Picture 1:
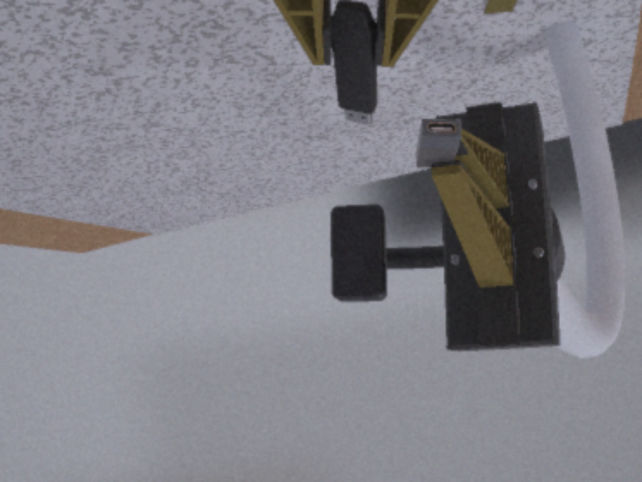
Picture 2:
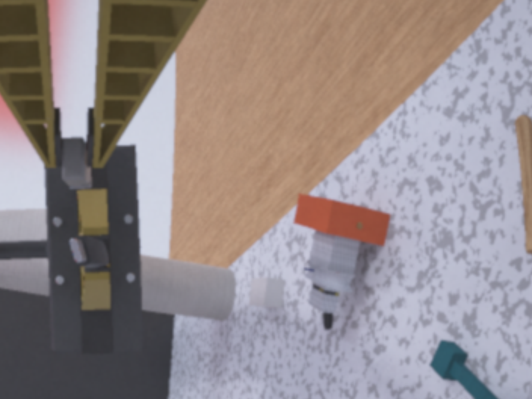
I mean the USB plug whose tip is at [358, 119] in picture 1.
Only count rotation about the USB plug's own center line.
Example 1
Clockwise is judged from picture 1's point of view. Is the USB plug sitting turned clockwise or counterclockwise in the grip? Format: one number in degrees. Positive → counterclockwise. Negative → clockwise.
-15
